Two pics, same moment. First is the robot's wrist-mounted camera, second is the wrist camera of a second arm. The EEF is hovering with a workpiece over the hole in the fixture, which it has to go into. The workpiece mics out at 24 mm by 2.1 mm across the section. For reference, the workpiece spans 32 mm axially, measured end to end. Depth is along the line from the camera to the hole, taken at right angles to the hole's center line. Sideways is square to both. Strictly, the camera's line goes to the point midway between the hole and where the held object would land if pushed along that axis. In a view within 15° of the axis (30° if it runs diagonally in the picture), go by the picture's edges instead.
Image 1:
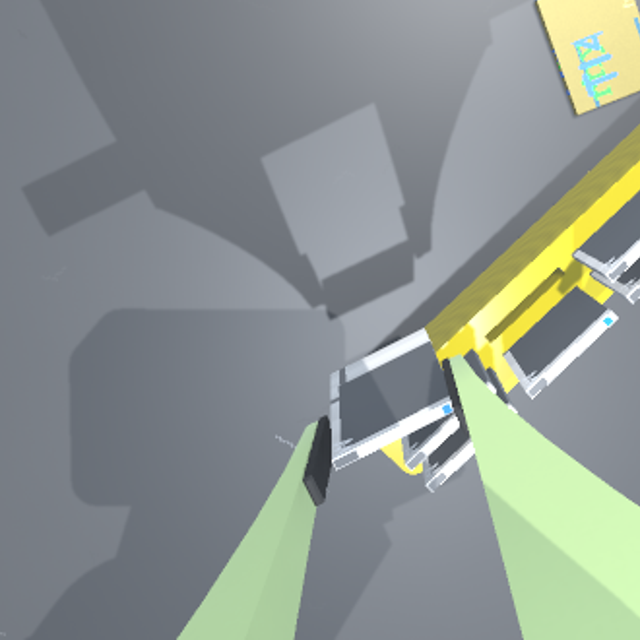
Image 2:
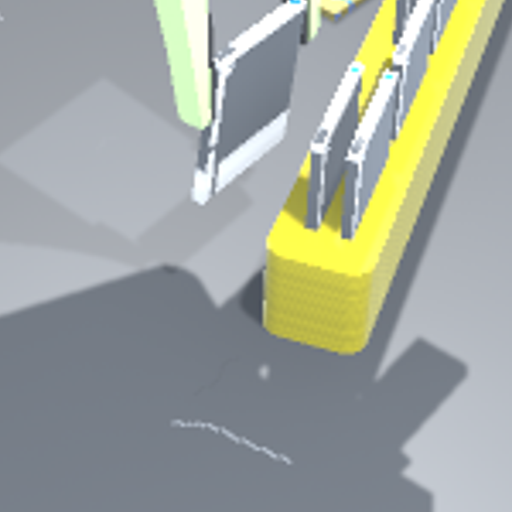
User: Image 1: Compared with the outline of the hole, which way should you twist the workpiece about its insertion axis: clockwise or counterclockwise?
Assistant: Twist it counterclockwise.
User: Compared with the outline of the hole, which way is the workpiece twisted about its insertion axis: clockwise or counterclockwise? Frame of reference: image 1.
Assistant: It's twisted clockwise.
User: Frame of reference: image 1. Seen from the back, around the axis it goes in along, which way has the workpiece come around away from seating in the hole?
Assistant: Clockwise
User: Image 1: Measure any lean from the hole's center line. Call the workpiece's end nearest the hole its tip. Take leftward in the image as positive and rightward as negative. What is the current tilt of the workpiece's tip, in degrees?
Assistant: 2°
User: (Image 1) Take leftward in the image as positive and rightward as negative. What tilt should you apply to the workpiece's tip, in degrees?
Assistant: -2°
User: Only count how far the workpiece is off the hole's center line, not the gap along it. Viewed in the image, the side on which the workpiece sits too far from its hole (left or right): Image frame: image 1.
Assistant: Left
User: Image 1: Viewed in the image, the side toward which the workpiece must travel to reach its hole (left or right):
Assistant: Right
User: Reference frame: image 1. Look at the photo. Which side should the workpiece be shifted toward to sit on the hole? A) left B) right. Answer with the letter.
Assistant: B
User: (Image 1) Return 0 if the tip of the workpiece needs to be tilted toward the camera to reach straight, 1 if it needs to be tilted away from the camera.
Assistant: 1
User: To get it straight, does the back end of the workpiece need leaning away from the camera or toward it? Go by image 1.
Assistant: Toward the camera
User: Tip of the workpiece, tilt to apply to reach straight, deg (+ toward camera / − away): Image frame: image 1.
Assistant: -4°
